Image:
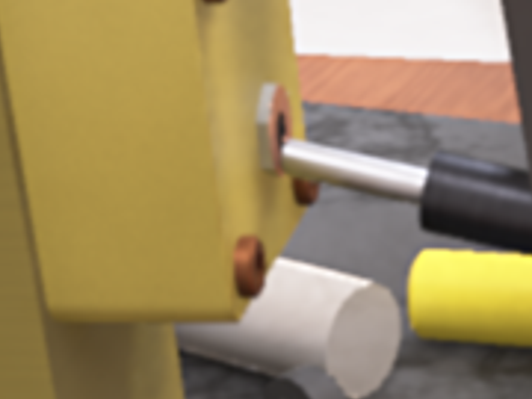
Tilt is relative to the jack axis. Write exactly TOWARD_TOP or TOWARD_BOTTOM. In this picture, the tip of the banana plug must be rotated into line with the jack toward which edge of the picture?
TOWARD_BOTTOM
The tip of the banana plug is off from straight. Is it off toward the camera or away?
away
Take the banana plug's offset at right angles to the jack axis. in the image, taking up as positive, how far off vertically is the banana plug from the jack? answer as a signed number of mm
-3 mm
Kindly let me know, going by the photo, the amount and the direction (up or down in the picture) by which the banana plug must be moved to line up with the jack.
Up, 3 mm
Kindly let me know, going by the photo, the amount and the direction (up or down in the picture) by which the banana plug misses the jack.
Down, 3 mm
